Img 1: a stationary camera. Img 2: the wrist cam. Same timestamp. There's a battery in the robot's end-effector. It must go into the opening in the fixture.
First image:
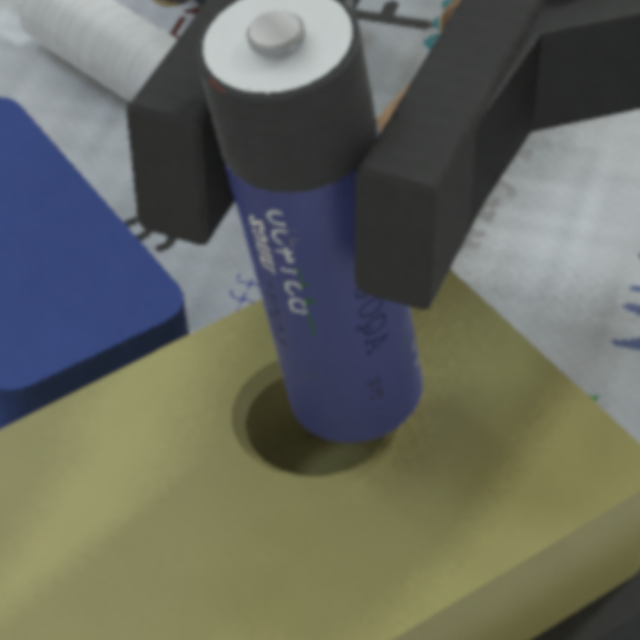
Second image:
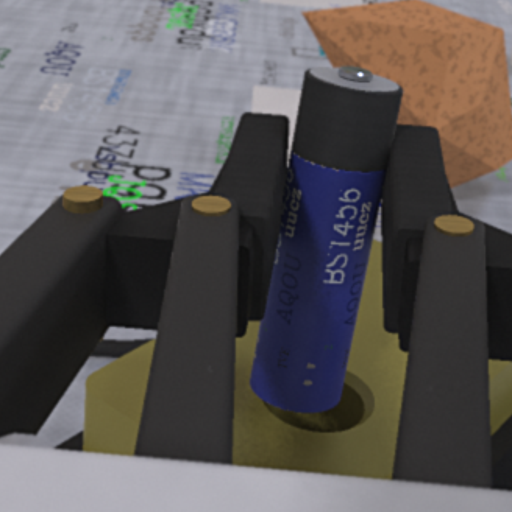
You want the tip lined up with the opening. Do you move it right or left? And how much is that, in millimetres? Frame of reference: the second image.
right, 3.7 mm
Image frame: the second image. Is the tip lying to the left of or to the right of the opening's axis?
left
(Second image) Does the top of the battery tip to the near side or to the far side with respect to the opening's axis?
far side
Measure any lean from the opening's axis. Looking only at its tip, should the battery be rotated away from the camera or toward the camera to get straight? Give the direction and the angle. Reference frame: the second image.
Away from the camera, 7°
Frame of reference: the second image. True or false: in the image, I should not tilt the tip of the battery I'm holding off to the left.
True
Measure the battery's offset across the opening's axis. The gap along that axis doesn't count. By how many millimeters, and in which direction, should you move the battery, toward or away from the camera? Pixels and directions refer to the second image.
2.7 mm away from the camera
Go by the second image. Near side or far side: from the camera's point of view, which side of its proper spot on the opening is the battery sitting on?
Near side
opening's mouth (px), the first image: (316, 412)
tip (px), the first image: (356, 389)
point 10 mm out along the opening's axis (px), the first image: (310, 347)
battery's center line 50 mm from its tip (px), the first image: (277, 38)
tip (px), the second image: (294, 390)
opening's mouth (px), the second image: (317, 395)
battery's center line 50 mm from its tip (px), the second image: (354, 78)
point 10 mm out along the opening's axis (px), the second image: (325, 342)
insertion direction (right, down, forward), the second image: [-0.11, 0.92, 0.38]
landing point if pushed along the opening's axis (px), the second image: (293, 402)
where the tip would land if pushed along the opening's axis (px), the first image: (357, 404)
